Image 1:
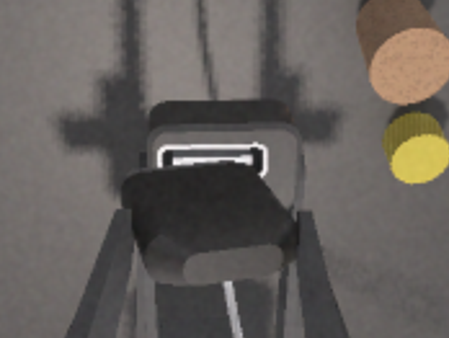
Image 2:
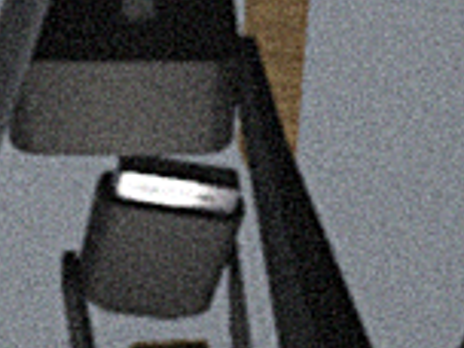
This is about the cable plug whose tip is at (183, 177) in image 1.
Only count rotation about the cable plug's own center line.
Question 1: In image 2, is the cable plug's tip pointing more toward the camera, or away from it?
toward
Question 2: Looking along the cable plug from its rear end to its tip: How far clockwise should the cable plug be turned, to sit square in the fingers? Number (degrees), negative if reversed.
0
